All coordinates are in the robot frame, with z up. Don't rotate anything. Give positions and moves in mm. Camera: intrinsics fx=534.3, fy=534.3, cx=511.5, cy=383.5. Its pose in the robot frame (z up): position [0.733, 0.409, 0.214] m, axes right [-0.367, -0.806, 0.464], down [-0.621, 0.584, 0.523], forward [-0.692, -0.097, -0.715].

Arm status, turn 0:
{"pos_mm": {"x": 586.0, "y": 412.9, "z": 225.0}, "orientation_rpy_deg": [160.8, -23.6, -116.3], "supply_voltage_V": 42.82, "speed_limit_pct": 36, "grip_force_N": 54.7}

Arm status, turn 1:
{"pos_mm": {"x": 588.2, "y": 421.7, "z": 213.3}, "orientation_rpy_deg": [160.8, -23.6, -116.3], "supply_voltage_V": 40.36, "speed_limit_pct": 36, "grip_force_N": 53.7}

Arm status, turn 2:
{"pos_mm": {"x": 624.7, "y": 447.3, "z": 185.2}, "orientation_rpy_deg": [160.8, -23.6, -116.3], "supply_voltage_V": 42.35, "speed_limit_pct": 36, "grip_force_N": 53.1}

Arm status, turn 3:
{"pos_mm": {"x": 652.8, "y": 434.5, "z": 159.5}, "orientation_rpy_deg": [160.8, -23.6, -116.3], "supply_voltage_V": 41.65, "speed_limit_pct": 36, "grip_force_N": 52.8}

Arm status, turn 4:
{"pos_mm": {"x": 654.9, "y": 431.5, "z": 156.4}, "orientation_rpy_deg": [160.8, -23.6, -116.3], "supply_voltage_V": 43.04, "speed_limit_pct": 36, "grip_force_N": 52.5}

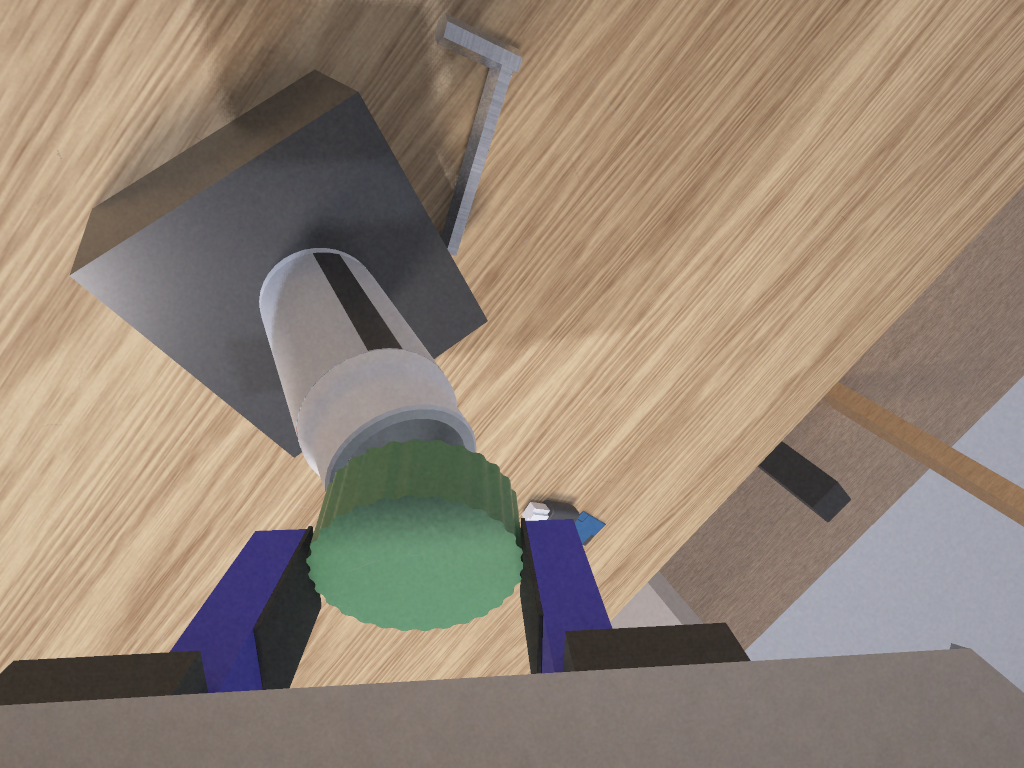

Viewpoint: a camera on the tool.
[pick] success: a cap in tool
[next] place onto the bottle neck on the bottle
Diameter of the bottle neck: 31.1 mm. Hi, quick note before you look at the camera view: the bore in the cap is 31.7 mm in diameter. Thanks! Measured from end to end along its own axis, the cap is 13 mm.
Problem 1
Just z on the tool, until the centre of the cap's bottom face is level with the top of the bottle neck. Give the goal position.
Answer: {"x": 654.9, "y": 431.5, "z": 145.9}
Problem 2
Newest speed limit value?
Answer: 36%
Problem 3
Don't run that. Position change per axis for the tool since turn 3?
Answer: {"x": 2.1, "y": -3.0, "z": -3.1}
